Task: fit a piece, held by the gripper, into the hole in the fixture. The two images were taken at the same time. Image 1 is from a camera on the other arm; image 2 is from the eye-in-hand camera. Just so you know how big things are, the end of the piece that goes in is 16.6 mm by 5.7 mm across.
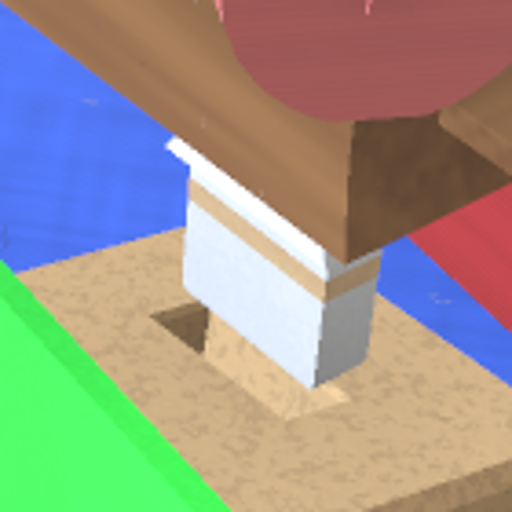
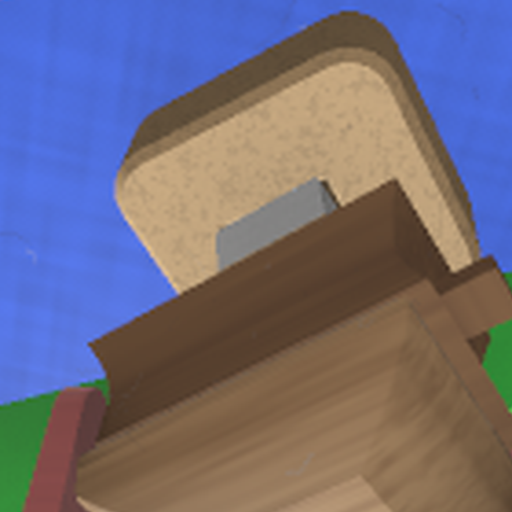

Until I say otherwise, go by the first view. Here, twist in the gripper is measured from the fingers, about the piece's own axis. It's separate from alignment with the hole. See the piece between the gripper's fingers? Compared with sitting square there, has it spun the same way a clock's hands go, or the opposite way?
It has spun the opposite way to a clock's hands, by 29°.
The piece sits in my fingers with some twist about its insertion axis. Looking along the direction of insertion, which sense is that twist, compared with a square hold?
Counterclockwise
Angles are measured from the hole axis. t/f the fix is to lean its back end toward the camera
false
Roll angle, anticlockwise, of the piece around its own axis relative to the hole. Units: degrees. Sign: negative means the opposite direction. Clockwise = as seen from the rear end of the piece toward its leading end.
2
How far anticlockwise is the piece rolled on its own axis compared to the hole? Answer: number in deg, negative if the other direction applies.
2
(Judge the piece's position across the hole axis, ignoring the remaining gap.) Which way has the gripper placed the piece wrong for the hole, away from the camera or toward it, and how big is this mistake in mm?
Away from the camera, 1 mm.
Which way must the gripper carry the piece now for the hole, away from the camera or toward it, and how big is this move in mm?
Toward the camera, 1 mm.
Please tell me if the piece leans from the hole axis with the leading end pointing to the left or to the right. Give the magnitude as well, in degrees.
4° right
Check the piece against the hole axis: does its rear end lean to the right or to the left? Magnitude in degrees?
4° left
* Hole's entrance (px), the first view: (248, 356)
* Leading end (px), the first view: (272, 326)
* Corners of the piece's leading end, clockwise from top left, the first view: (185, 289), (235, 265), (361, 364), (310, 390)
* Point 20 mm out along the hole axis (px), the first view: (288, 138)
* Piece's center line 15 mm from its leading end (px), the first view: (287, 179)
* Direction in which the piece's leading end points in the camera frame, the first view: [0.02, 0.68, 0.73]
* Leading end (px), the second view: (275, 217)
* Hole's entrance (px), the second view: (283, 221)
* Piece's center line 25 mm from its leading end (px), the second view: (291, 334)
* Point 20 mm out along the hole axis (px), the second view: (273, 296)
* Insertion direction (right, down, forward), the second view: [0.08, -0.60, 0.79]
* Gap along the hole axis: 2 mm
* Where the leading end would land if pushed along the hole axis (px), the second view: (276, 210)
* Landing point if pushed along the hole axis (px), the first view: (267, 351)
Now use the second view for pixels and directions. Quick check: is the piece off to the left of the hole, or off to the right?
It's off to the left.
